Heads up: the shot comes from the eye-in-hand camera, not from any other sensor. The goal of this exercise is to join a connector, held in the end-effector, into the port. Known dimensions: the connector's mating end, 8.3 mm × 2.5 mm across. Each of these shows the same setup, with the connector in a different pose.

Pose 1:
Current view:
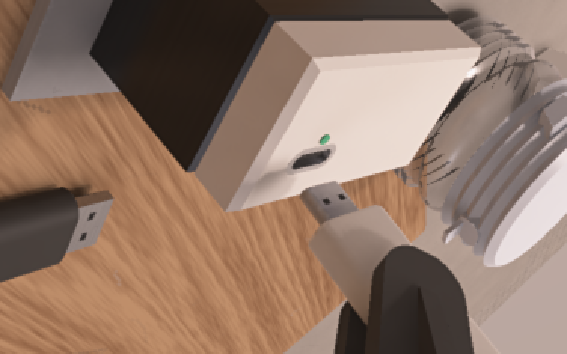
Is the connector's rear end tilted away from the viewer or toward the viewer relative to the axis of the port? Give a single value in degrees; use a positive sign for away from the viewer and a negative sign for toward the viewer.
+3.1
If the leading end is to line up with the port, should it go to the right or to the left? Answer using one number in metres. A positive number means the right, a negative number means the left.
+0.0024
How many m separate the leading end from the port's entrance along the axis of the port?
0.0061 m

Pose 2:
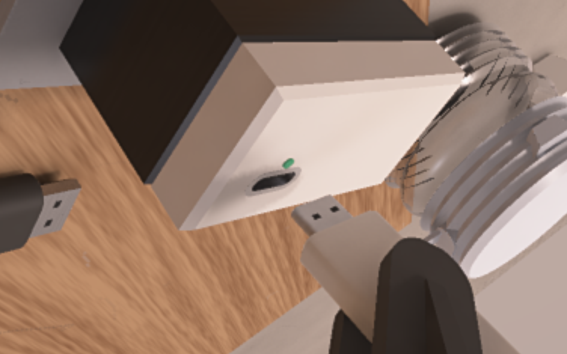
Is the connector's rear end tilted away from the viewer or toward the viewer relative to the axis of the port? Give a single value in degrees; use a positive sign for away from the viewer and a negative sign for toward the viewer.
-9.9
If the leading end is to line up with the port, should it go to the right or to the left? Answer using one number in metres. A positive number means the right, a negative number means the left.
-0.0025
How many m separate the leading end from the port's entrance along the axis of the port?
0.0058 m

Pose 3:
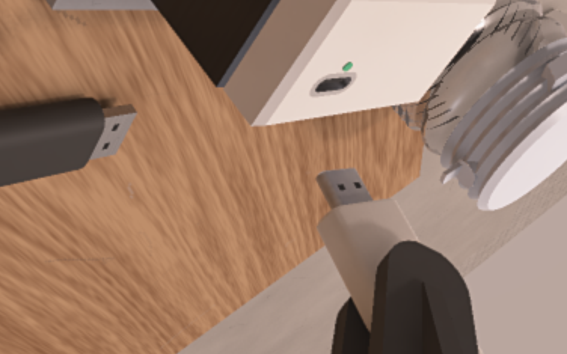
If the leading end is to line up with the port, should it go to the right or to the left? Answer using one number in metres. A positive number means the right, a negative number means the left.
+0.0089
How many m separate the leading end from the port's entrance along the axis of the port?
0.0157 m

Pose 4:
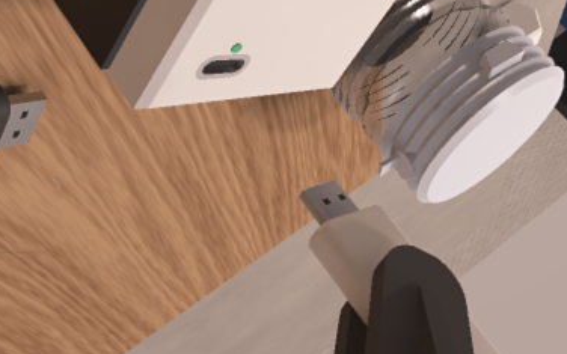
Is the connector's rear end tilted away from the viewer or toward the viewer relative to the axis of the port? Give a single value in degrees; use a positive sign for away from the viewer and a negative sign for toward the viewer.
0.0
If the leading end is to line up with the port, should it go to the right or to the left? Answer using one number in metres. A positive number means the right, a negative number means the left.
0.0000
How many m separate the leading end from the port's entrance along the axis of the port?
0.0273 m

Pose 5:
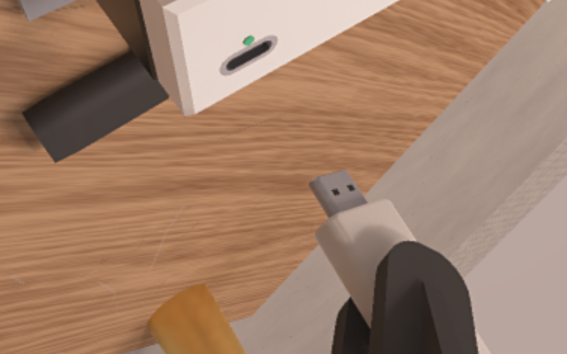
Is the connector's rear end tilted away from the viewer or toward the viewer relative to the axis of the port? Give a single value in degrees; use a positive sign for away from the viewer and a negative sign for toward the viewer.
+4.1
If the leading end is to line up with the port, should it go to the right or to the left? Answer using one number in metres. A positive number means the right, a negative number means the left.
+0.0024
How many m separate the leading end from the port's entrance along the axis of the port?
0.0257 m

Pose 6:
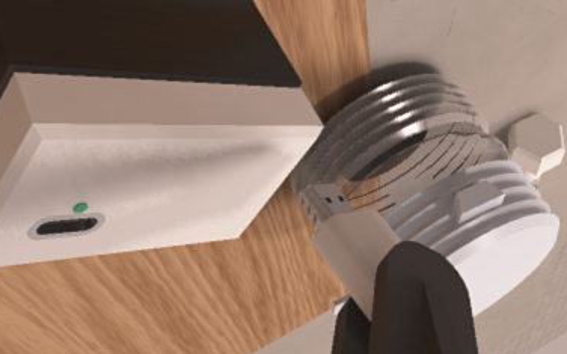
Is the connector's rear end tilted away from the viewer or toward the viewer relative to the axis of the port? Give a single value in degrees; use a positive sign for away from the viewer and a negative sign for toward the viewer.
+4.5
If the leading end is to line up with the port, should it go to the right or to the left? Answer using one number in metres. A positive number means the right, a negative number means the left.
-0.0344
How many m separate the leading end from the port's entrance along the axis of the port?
0.0107 m

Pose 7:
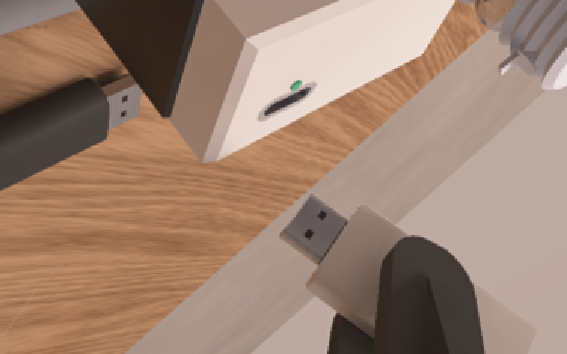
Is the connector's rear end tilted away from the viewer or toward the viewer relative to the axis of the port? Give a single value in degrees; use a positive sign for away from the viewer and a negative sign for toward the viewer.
+12.2
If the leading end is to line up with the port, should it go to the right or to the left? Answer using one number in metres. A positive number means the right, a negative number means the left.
+0.0095
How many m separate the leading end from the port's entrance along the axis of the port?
0.0143 m

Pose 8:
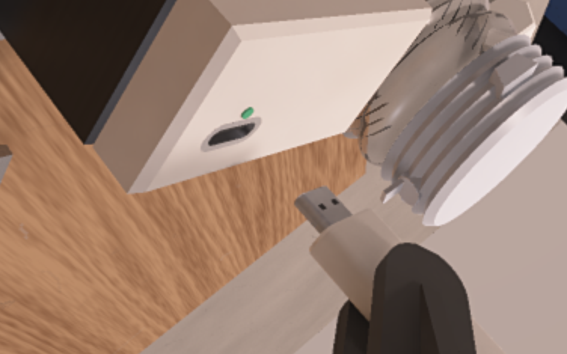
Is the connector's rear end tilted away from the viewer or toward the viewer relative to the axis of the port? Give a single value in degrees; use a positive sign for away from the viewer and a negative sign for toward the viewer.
+2.1
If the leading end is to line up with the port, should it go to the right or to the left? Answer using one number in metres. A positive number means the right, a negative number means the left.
-0.0030
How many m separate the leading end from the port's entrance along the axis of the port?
0.0106 m
